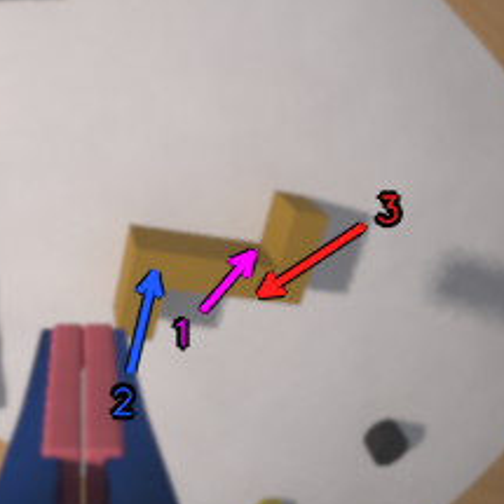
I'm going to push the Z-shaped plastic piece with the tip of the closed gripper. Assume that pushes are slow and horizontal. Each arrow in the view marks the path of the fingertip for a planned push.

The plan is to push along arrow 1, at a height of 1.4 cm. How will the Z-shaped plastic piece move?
It slides, and turns counterclockwise by about 10° (seen from above).
